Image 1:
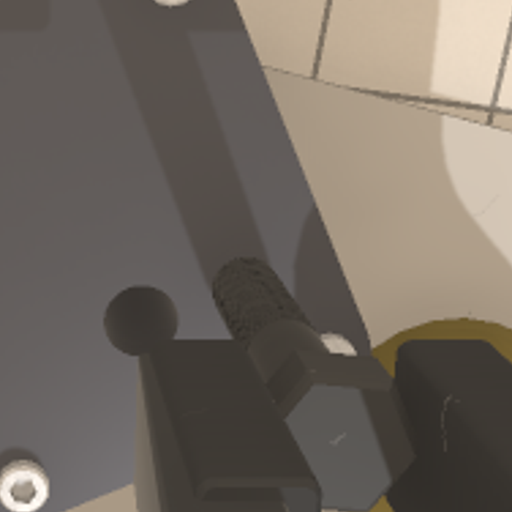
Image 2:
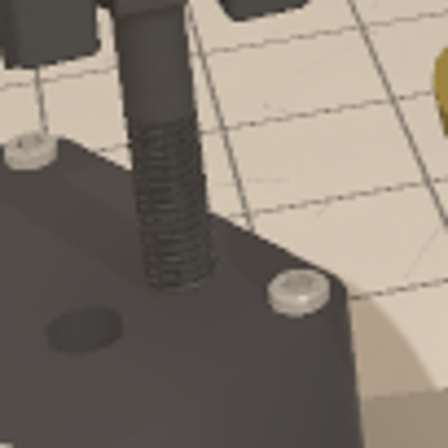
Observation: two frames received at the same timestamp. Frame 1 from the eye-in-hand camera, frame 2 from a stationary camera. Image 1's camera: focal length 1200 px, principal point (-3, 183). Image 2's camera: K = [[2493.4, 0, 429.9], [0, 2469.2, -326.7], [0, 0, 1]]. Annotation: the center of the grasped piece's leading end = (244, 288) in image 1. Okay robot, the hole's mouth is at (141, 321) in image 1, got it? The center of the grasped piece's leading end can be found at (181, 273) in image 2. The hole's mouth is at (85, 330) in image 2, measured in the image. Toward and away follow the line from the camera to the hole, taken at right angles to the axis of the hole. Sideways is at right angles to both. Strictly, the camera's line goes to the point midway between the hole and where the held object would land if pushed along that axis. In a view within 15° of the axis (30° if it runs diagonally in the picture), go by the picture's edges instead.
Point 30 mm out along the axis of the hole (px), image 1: (178, 433)
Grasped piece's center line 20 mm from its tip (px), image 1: (284, 354)
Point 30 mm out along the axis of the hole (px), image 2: (48, 78)
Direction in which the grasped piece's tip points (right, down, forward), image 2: [0.08, 0.94, 0.32]
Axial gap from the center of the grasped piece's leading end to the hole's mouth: 1 mm
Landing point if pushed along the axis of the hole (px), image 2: (182, 281)
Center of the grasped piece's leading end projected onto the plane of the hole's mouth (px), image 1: (242, 285)

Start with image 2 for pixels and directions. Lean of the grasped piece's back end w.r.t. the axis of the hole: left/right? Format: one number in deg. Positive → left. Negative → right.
0

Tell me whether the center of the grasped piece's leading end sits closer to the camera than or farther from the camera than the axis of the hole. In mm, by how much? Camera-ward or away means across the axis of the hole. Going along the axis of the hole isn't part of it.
6 mm farther

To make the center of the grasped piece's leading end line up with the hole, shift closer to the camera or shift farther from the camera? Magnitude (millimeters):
6 mm closer

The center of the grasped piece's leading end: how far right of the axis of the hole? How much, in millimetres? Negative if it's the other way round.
11
